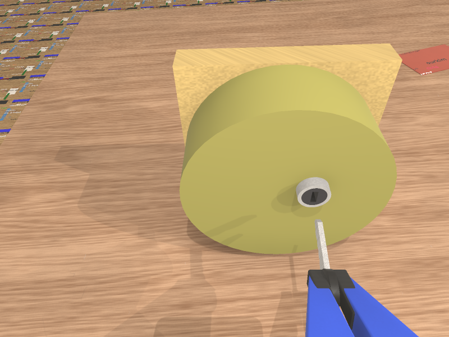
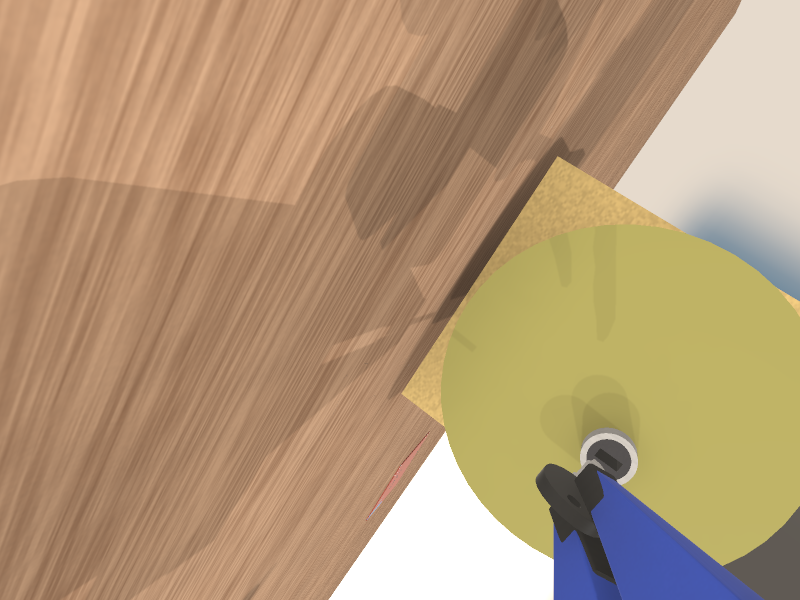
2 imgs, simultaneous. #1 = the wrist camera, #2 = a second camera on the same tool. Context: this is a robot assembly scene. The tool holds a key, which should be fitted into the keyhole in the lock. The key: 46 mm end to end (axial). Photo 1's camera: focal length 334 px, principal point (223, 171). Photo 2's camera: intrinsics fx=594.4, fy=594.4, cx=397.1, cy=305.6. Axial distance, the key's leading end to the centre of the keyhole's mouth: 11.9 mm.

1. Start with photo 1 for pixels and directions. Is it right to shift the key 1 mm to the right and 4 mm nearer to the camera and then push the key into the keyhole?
No. Swing the key's back end 4 deg to the right and 7 deg nearer to the camera, pivoting on its tip. Twist it 2 deg anticlockwise, as seen from its back end. Then make that move, and slide it straight in.
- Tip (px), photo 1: (317, 220)
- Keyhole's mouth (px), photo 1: (314, 196)
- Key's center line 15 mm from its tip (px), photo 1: (321, 247)
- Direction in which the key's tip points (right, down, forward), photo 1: [0.03, -0.80, 0.60]
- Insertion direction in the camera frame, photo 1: [0.01, -0.71, 0.71]
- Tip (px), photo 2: (594, 464)
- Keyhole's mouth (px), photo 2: (608, 459)
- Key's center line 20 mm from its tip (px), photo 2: (584, 481)
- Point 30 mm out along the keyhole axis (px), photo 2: (606, 497)
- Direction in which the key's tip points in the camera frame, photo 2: [0.44, 0.00, 0.90]
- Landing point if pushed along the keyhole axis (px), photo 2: (595, 451)
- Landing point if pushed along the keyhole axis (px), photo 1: (313, 202)
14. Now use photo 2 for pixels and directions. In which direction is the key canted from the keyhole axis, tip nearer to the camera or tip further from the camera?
Further
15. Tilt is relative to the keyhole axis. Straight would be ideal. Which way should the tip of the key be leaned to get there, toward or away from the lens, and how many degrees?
Toward the lens, 5°
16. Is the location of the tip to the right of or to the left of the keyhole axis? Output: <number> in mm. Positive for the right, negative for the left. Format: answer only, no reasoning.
-4
